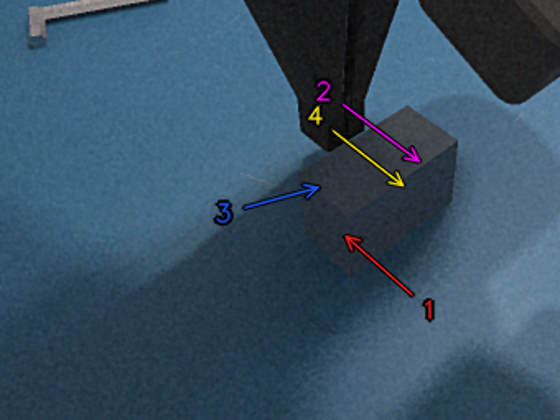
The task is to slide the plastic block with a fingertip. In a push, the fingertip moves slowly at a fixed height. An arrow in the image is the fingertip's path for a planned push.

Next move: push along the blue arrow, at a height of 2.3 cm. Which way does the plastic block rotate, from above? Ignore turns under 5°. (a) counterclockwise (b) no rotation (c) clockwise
b
